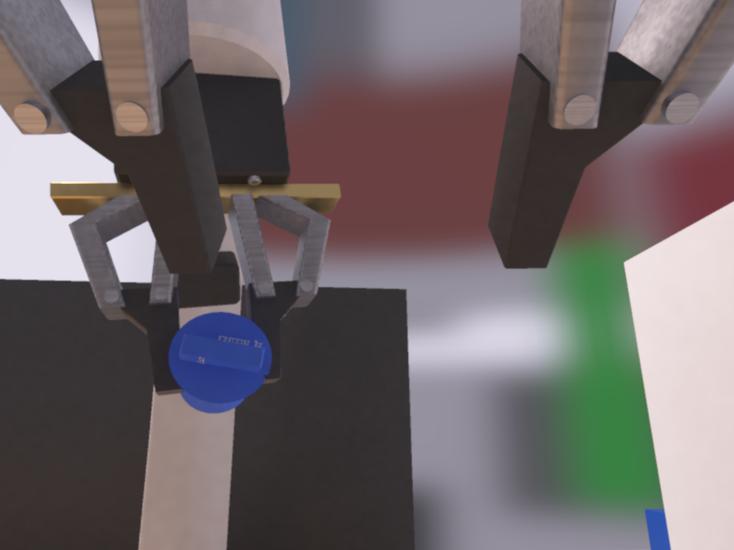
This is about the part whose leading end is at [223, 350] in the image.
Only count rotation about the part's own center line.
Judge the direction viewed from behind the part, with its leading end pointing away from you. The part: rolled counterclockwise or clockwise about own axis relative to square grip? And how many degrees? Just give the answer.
16 deg counterclockwise
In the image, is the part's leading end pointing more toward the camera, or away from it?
toward
